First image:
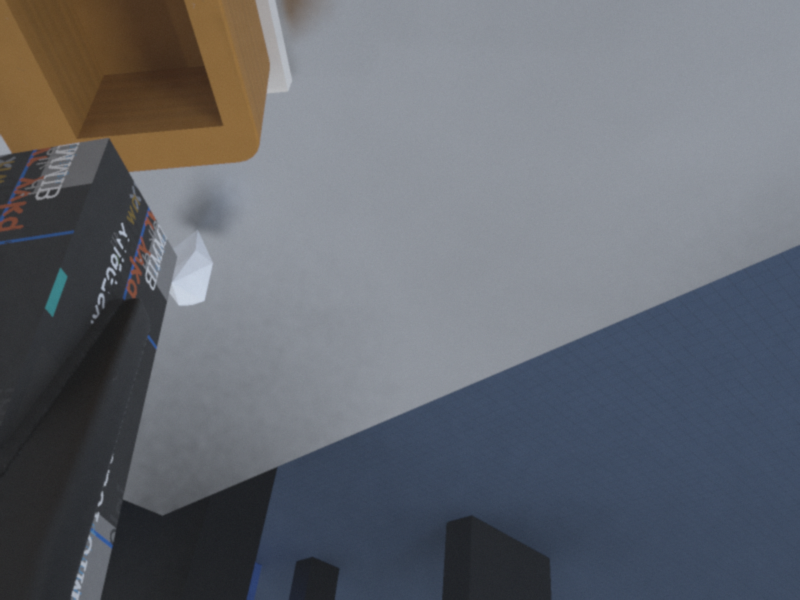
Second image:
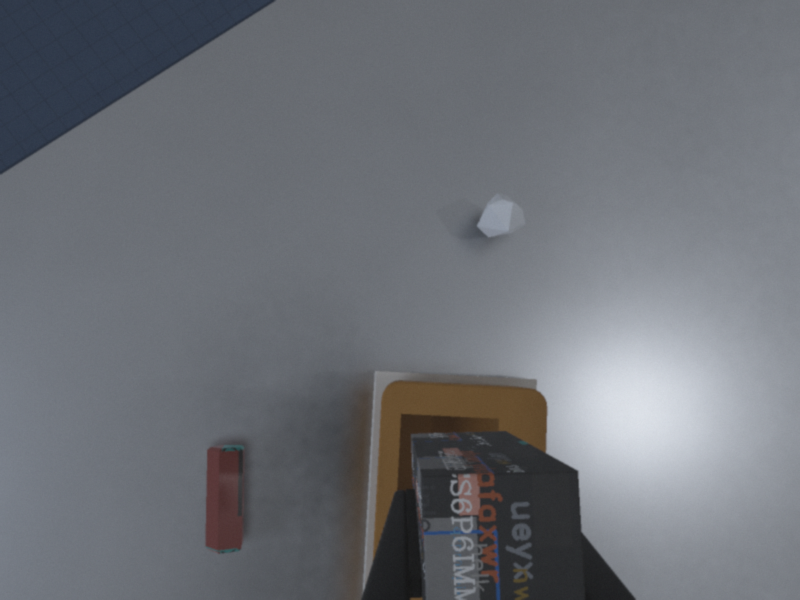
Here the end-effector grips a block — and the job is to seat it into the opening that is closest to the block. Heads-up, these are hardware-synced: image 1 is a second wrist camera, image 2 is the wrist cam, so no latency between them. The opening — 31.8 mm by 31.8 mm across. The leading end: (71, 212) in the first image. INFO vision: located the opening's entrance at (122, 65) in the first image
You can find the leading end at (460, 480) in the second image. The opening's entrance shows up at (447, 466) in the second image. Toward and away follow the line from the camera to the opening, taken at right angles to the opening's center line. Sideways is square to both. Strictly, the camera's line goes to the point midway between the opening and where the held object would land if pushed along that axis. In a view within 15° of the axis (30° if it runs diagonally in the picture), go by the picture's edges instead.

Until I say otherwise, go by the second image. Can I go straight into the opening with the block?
Not yet. Twist the block 5° clockwise, as seen from its rear end. Then slide it straight in.
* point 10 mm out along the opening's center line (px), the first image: (110, 93)
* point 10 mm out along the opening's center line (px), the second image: (450, 470)
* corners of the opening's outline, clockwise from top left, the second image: (400, 413), (499, 418), (495, 519), (395, 514)
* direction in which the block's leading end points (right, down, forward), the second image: [-0.01, 0.10, 0.99]
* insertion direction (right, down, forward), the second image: [-0.01, 0.10, 0.99]
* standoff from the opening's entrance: 40.9 mm
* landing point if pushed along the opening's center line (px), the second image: (448, 460)
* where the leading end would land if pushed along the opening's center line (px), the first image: (125, 73)
